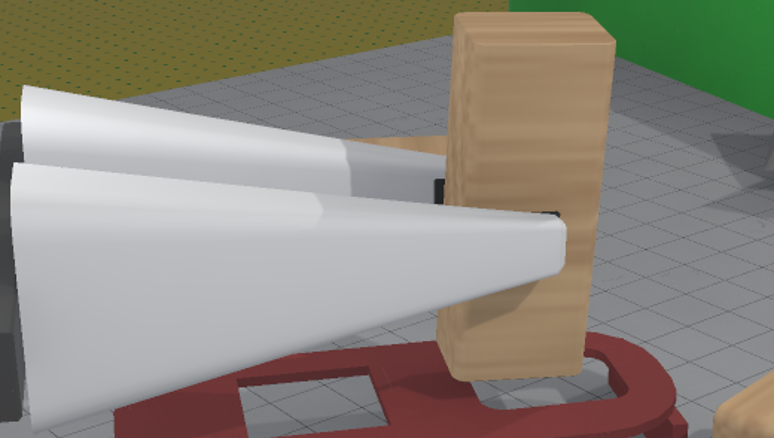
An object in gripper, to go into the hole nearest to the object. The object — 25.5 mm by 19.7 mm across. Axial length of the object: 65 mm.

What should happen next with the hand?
Tilt the object's back end 4° to the left and 3° away from the viewer, pivoting on its leading end. Move the object 7.2 mm to the right. Then push it straight in.
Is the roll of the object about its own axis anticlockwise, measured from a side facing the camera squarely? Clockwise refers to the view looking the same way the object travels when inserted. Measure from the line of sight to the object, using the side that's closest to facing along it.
Yes
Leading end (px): (507,355)
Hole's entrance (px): (544,377)
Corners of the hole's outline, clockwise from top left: (458,359), (599,346), (635,396), (485,411)
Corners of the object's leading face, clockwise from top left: (433,335), (557,329), (585,376), (454,383)
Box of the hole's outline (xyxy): [458, 346, 635, 411]
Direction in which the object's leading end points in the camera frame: [-0.06, 0.89, 0.46]
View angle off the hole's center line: 64°
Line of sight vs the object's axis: 62°
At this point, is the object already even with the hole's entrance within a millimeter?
No
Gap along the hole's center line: 5.2 mm
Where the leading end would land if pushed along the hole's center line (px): (507,379)
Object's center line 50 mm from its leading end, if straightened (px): (509,104)
